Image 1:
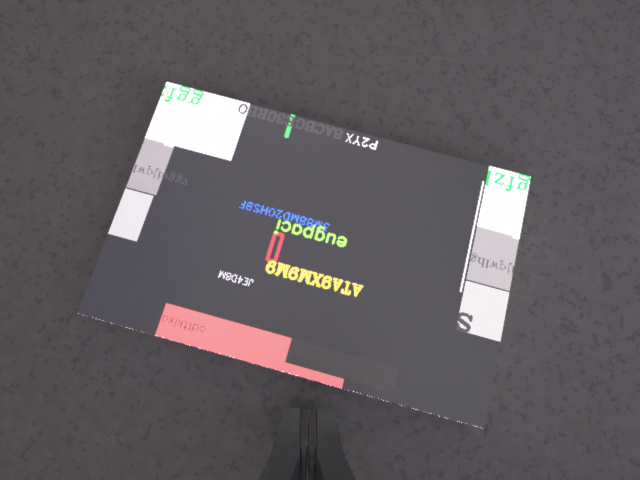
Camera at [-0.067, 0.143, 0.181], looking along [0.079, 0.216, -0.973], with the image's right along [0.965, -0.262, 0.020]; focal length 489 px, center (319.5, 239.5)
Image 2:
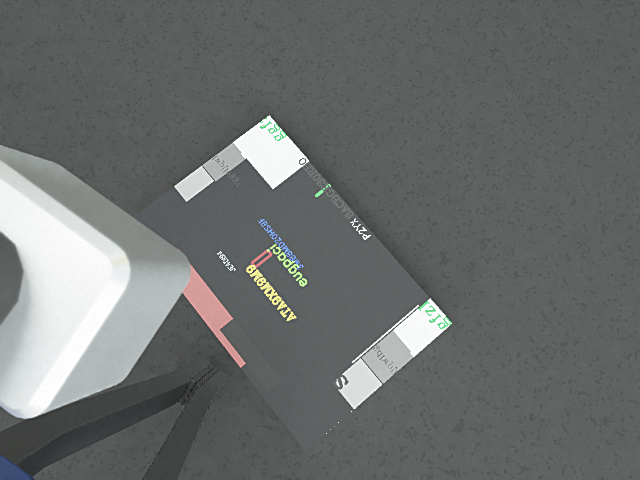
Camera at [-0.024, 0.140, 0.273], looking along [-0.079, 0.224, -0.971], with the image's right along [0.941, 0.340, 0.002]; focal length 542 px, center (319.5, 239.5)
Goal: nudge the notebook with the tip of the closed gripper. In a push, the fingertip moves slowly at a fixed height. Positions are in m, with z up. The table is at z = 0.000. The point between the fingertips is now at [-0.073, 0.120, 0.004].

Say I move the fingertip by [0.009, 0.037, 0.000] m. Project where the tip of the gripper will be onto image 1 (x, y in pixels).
[307, 312]

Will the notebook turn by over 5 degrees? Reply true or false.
false

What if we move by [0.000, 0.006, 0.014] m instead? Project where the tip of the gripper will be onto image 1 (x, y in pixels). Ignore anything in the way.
[303, 415]

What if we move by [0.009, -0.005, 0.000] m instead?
[337, 435]
